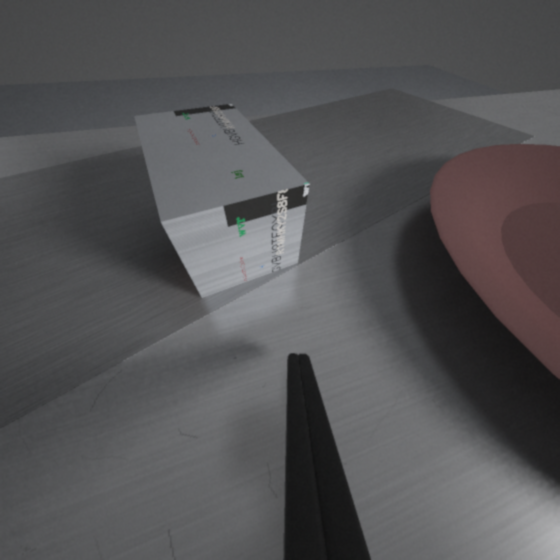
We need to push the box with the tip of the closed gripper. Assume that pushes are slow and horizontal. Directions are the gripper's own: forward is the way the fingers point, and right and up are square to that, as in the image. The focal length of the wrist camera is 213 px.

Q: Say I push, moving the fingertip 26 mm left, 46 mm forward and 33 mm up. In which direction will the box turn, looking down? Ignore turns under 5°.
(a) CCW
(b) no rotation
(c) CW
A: b

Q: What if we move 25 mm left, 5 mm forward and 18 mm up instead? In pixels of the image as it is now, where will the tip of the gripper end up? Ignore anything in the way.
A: [239, 313]

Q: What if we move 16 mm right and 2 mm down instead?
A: [333, 361]

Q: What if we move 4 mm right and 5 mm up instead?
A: [308, 347]
